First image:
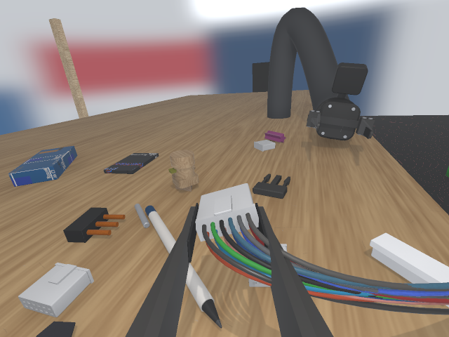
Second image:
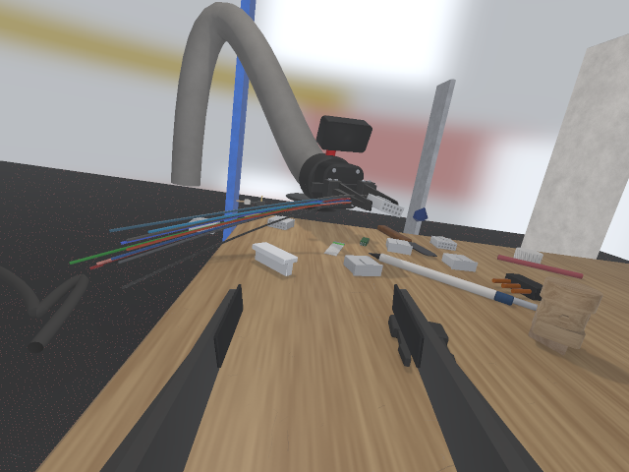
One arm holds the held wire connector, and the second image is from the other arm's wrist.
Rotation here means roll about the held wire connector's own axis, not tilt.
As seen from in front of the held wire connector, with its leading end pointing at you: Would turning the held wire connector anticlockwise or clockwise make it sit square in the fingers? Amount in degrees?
16.8° anticlockwise
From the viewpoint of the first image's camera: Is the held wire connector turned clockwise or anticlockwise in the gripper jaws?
Anticlockwise
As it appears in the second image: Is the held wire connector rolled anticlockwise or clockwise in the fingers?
Clockwise
